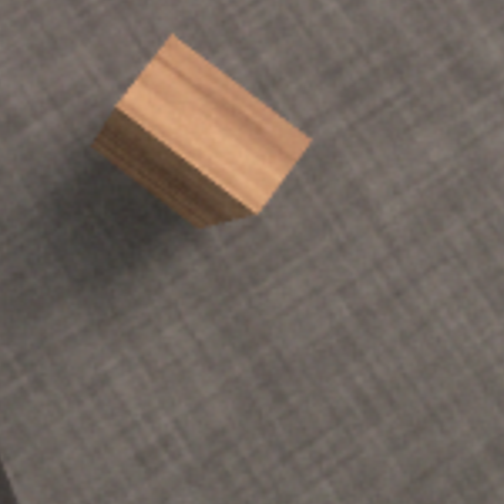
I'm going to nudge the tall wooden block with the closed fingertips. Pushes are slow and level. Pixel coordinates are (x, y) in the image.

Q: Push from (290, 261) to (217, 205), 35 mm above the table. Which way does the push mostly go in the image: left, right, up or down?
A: left

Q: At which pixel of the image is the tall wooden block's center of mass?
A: (186, 143)

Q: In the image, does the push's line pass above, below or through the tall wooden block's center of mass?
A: Below it

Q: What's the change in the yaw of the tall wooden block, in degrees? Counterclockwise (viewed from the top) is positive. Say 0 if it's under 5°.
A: -10
